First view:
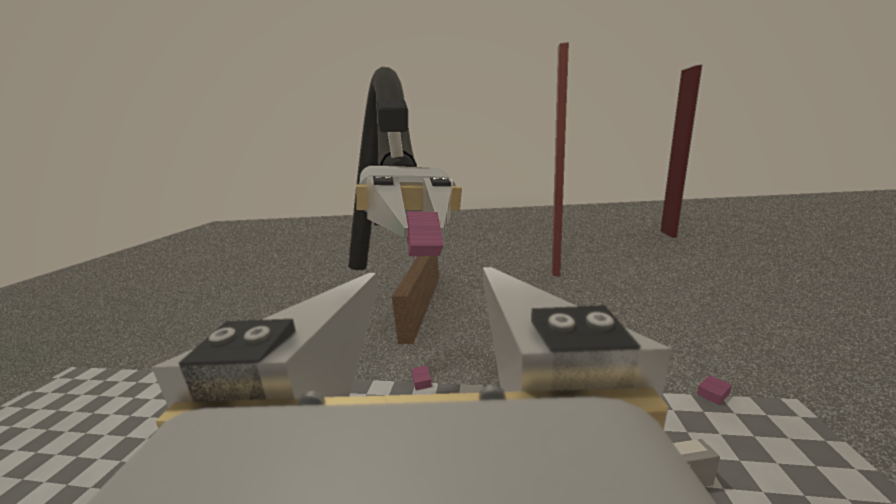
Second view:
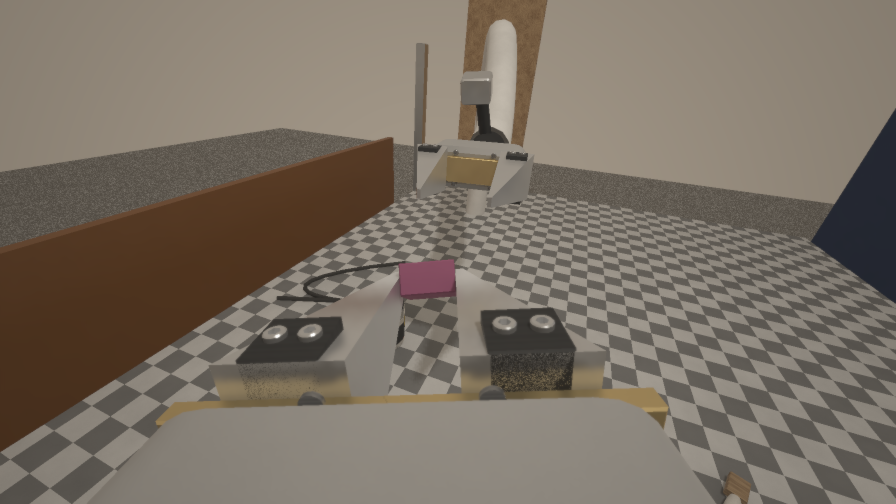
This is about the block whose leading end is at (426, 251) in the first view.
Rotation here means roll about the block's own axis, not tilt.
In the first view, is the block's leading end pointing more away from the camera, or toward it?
toward

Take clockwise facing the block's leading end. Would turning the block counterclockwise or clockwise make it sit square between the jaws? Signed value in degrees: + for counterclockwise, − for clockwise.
+2
